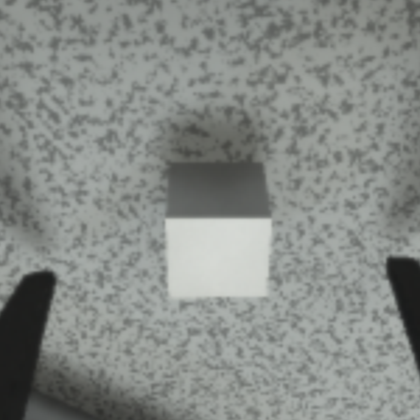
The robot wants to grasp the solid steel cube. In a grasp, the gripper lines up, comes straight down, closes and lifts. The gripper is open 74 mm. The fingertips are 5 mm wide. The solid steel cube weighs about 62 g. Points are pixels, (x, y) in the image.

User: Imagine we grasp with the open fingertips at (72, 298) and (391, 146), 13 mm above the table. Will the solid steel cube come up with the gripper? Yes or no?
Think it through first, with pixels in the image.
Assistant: Way in: clear.
The fingers overlap it by 7 mm from their tips.
Width at the pads: 24 mm
Once gripped, the pads press on it about 10° from head-on.
Weight: about 62 g
Center of mass: (217, 228), 3 mm horizontally from the middle of where it's gripped
The pads can hold that.
Answer: Yes
